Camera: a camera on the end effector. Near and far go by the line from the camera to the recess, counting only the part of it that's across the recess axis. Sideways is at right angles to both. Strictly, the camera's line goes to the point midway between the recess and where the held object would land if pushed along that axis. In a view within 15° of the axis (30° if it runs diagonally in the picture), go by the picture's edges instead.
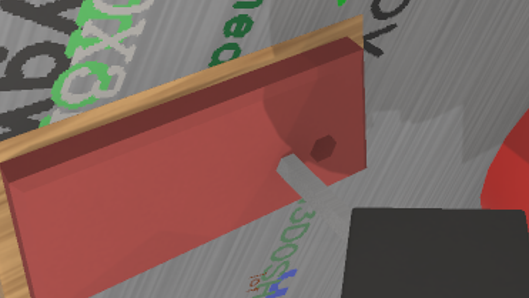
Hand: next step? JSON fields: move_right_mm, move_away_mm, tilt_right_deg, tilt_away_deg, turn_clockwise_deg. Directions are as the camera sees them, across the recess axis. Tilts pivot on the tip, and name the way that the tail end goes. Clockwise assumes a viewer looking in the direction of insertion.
{"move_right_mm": 5.3, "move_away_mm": 3.2, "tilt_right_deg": -1, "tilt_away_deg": 3, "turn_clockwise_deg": -1}
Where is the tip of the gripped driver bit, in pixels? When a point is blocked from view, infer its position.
[287, 165]
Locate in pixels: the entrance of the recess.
[323, 148]
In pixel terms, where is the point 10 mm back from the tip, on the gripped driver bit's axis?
[322, 200]
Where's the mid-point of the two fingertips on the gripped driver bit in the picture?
[436, 287]
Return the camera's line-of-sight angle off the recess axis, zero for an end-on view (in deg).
46
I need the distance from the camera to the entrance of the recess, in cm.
14.0 cm
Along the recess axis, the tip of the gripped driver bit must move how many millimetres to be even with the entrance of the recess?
0.2 mm
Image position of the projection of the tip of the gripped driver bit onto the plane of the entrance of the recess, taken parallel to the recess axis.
[286, 164]
